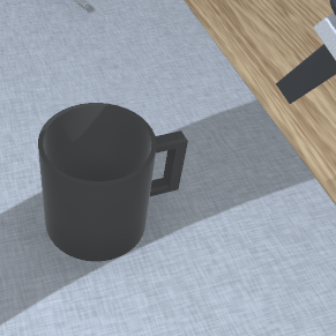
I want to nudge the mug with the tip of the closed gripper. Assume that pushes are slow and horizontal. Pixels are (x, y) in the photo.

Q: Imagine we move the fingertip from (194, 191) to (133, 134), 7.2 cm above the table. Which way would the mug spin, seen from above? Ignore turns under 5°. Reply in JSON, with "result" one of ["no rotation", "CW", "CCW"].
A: {"result": "CCW"}
